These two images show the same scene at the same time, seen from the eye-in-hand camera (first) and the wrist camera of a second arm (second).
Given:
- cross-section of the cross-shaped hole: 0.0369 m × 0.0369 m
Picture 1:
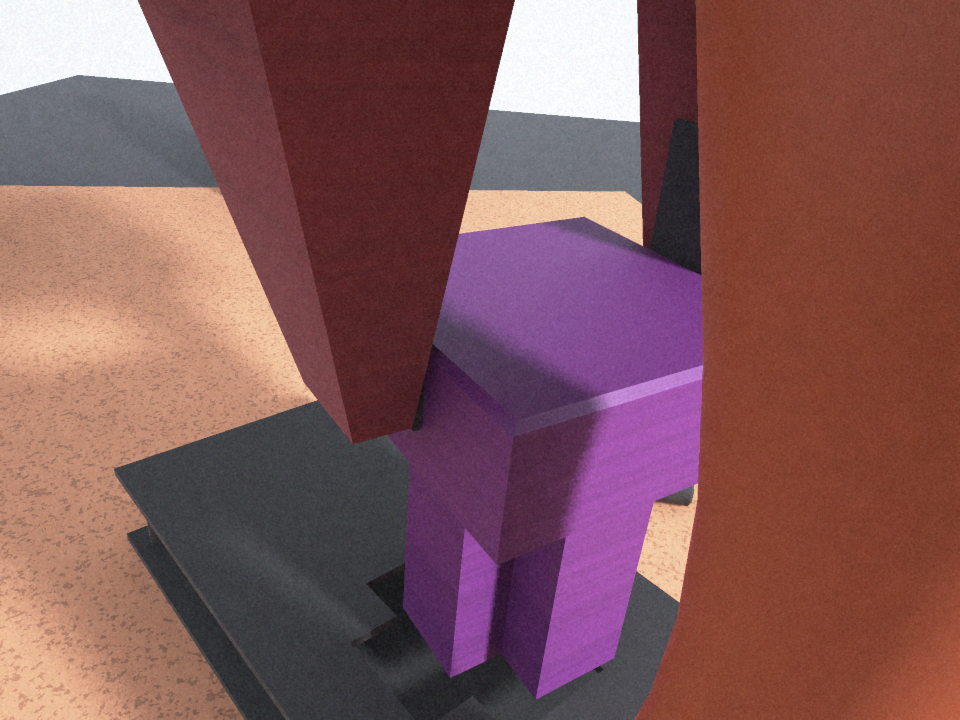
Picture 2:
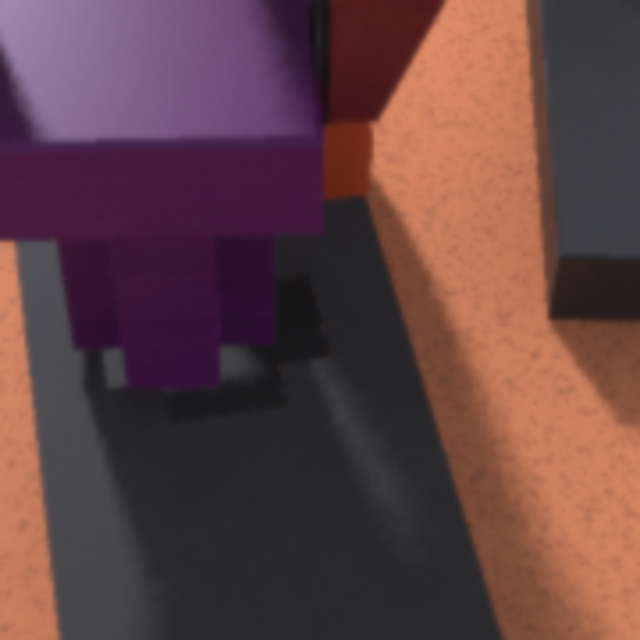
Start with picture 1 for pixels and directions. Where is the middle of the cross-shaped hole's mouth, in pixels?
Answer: (478, 624)

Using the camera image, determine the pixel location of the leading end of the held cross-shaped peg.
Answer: (512, 607)

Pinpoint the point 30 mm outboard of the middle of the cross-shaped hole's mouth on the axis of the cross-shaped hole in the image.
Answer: (493, 475)

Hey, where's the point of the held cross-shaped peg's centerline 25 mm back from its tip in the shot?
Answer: (530, 487)

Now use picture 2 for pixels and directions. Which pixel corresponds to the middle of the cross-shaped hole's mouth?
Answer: (211, 329)

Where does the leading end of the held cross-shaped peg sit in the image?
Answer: (175, 319)

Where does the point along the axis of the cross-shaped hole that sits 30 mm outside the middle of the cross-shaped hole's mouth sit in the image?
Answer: (203, 197)

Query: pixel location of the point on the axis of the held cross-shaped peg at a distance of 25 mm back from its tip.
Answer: (166, 206)

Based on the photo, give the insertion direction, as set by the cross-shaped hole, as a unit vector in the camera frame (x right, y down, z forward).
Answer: [-0.01, 0.62, 0.78]

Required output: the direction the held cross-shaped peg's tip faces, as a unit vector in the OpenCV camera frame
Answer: [-0.01, 0.64, 0.77]

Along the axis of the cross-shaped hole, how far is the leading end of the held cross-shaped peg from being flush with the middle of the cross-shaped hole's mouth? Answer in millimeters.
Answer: 1.8 mm

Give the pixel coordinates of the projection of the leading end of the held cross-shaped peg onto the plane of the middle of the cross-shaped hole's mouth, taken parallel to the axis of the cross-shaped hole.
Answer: (176, 326)

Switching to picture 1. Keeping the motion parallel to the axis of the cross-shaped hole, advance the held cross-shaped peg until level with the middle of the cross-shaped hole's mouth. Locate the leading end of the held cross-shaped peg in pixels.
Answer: (511, 614)

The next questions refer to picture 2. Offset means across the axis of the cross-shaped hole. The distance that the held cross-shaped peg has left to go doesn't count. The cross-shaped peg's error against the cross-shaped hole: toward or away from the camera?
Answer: Away

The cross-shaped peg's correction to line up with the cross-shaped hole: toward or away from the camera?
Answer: Toward

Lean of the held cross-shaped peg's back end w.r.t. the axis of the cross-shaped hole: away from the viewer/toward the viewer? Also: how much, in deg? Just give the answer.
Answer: 1° away

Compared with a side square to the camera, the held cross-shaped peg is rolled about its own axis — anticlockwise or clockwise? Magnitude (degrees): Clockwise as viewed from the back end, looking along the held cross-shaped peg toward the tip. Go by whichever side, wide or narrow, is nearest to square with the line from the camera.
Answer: 4° clockwise

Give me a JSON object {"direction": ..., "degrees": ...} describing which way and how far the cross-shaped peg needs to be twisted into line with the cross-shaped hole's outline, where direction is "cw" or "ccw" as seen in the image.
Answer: {"direction": "ccw", "degrees": 9}

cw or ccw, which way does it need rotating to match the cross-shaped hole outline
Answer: ccw

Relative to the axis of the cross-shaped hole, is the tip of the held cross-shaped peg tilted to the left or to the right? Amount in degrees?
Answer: 0°

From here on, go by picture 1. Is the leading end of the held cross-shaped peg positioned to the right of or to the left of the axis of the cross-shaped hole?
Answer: Right

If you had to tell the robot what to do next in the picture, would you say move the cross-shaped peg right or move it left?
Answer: I'd say move it left.
